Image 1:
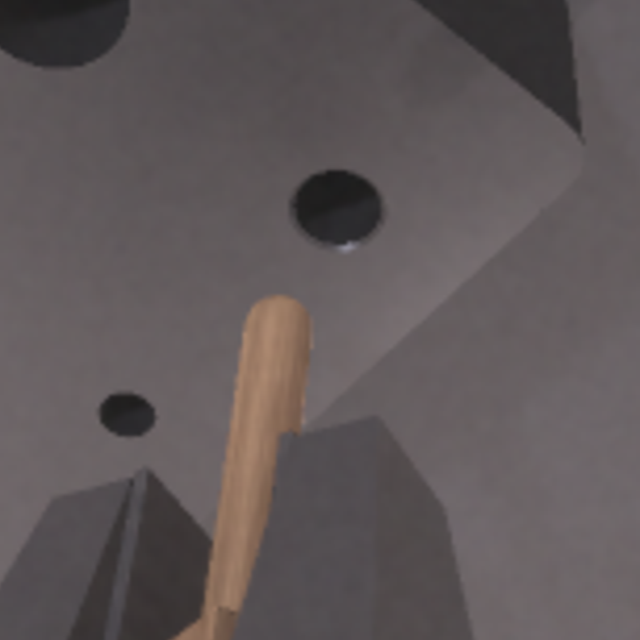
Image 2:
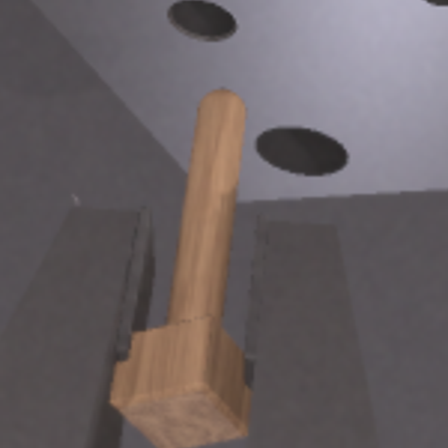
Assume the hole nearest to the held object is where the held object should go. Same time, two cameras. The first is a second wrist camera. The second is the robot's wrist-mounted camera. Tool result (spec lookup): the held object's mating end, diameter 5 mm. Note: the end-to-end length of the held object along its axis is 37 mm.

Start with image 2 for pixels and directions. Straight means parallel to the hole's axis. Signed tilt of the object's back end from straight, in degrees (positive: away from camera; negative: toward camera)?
-12°
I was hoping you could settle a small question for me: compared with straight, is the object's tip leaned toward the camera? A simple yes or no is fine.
No
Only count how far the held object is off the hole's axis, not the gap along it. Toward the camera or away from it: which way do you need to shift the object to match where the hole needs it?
Away
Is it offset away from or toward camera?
Toward
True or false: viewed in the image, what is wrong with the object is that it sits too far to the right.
True
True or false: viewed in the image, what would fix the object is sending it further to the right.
False
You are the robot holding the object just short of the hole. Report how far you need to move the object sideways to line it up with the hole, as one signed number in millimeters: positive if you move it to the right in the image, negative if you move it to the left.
-4.2 mm
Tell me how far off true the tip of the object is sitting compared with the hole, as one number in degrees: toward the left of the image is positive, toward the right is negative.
4°
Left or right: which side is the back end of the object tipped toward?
Right
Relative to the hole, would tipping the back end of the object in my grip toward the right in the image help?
No
